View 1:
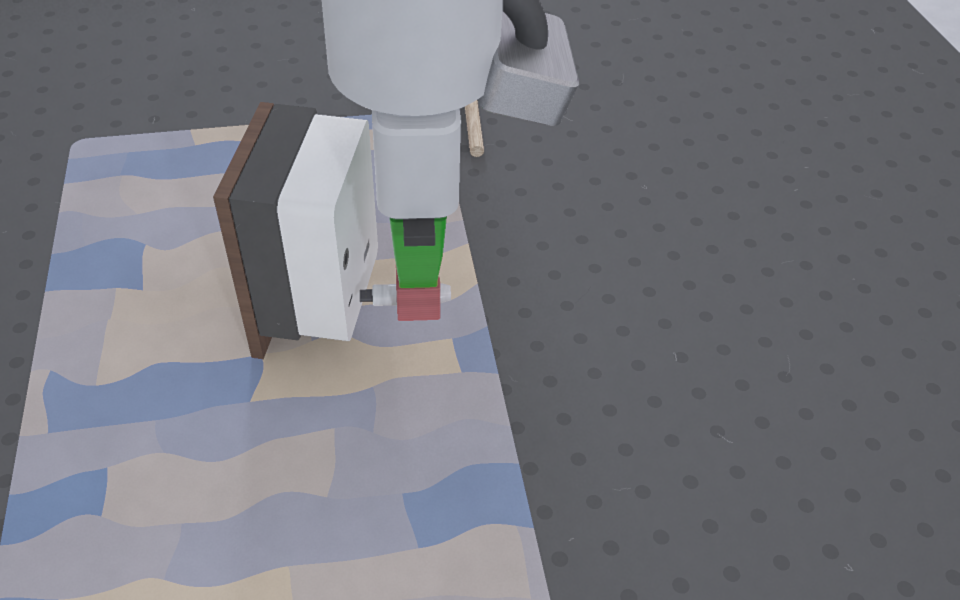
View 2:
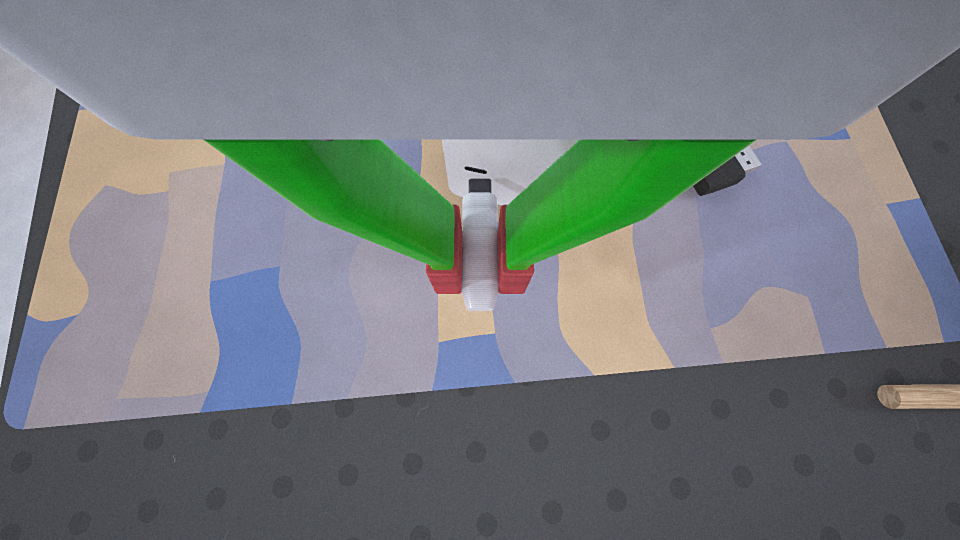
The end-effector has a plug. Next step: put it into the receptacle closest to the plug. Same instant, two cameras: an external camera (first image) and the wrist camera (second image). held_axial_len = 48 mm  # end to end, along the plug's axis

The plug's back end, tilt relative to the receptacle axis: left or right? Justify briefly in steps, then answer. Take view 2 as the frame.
Tip at (479, 179)
30 mm back along its center line: (479, 258)
If it were straight, that would be at (460, 255)
The difference has a component of 19.5 px right
At about 2.92 px/mm, that's 19.5 / 2.92 = 6.7 mm
Its back end leans asin(6.7 / 30) = 13° that way, so its tip points left
=> right
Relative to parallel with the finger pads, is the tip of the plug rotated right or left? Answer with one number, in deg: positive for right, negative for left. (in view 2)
0
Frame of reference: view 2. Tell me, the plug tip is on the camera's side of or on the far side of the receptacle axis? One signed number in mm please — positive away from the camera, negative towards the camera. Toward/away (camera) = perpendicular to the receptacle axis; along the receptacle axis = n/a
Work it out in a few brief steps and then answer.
View 2: tip at (479, 179), receptacle at (475, 170)
View 1: tip at (359, 295), receptacle at (350, 300)
Let g be the gap along the axis, d the offset away from view 2's camera, and s the offset to the right in view 2
s ≈ 2.4 mm
In view 2 it looks 2.9 mm out along the axis: 0.86 g + 0.51 d = 2.9
In view 1 it looks -2.9 mm across the axis (down is positive): 0.75 d - 0.66 s = -2.9
Solving: g = 4.4 mm, d = -1.8 mm
=> -1.8
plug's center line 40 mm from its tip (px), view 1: (435, 293)
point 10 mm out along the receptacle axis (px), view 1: (369, 302)
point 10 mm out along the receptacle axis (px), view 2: (469, 193)
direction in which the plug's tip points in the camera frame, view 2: [0.00, -0.96, 0.29]
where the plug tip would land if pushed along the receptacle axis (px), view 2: (482, 169)
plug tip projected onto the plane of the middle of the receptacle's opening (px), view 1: (351, 294)
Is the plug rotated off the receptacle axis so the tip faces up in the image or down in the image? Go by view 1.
down
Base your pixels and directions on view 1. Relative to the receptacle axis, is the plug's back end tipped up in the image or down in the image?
up
